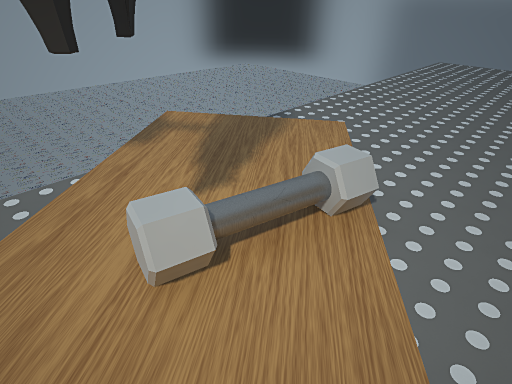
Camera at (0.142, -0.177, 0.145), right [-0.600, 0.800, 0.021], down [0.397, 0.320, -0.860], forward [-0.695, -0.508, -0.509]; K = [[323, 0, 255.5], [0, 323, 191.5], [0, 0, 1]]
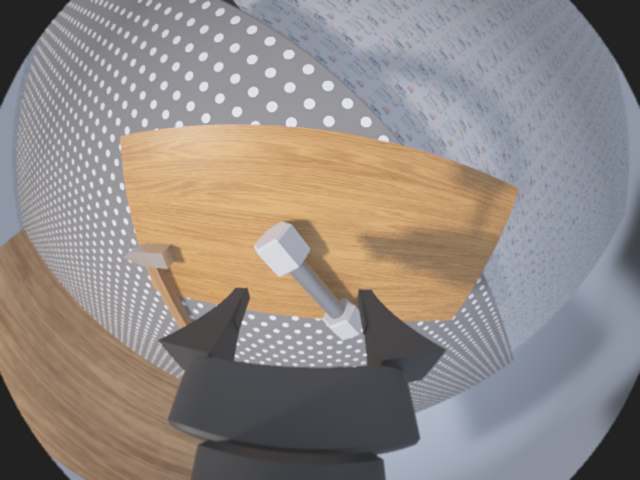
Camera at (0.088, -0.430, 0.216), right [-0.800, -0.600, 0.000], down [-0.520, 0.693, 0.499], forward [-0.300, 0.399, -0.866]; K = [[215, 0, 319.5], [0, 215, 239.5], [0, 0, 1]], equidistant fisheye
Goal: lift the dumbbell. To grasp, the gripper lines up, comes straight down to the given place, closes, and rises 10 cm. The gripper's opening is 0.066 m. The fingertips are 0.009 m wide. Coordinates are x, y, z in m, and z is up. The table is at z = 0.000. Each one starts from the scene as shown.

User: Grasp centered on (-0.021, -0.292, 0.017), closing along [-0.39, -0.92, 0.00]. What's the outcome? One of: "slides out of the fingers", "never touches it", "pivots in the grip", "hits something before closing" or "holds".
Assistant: holds

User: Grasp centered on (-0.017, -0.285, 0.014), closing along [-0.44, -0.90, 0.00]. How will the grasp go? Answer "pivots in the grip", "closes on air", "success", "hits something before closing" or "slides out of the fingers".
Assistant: success

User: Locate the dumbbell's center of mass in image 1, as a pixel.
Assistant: (267, 203)

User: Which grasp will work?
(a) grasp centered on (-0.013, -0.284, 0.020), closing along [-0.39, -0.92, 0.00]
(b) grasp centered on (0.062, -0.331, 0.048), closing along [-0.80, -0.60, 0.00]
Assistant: (a)

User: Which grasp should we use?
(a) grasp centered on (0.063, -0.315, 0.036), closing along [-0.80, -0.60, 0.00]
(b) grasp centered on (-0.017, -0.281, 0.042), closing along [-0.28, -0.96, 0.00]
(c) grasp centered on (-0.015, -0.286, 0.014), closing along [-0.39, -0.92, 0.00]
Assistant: (c)
